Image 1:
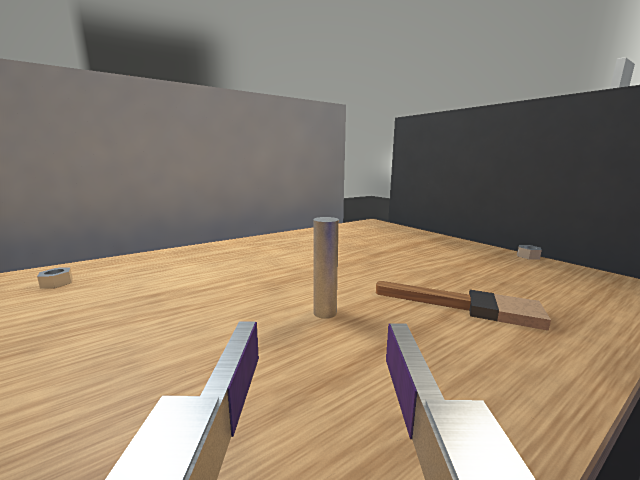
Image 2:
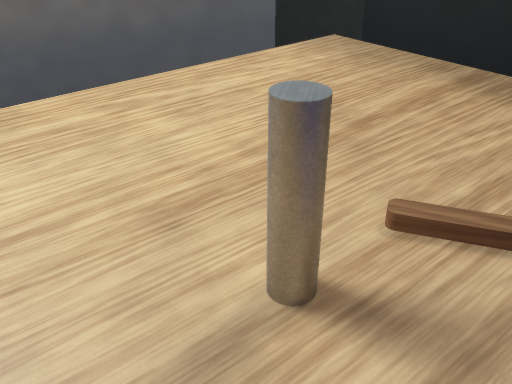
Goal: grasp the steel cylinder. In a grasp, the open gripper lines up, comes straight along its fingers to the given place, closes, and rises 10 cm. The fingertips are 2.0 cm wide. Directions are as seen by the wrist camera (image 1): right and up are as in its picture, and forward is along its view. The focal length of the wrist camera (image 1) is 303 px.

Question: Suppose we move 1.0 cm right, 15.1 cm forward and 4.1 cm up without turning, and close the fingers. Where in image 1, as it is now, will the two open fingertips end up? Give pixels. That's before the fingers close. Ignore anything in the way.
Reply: (300, 245) and (362, 246)

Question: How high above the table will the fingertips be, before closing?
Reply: 8.4 cm

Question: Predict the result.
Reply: The fingers miss it, and close on air.
